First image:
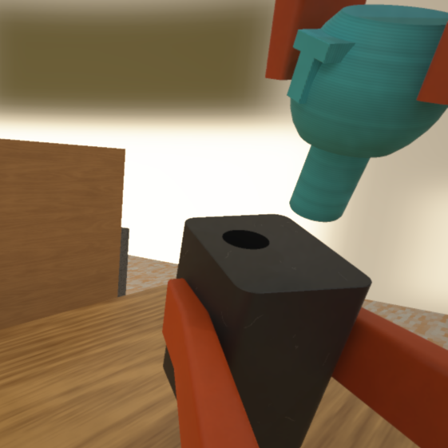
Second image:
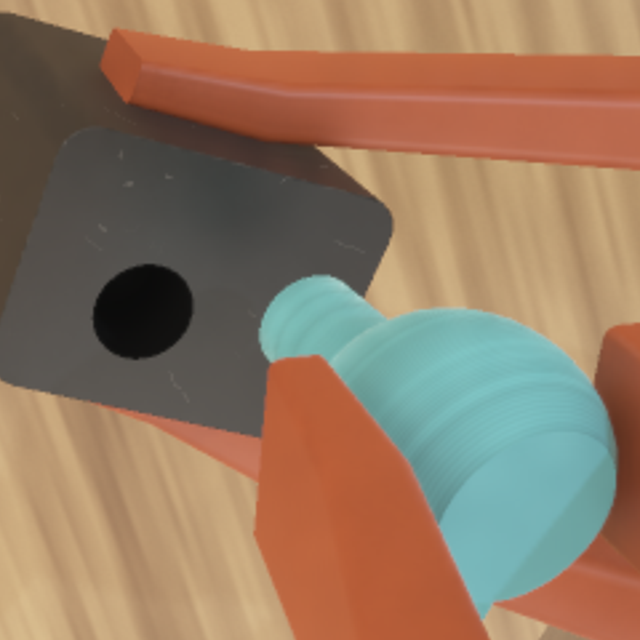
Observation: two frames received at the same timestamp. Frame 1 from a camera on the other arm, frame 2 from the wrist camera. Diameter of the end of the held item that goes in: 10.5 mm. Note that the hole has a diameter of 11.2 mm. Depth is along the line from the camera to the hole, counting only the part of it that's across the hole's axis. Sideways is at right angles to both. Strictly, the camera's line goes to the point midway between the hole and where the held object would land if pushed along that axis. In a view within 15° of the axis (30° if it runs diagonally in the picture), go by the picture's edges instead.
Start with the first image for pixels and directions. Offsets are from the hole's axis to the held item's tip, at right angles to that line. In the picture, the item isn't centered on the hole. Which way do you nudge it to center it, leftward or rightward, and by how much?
Leftward, 12 mm

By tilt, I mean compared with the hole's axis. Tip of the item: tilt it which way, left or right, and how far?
5° to the right

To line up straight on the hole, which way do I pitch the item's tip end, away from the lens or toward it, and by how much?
Toward the lens, 8°

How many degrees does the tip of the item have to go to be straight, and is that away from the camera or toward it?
8°, toward the camera

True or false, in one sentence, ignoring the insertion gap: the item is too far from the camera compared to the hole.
False, it is not too far from the camera.

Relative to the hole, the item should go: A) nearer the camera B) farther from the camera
B
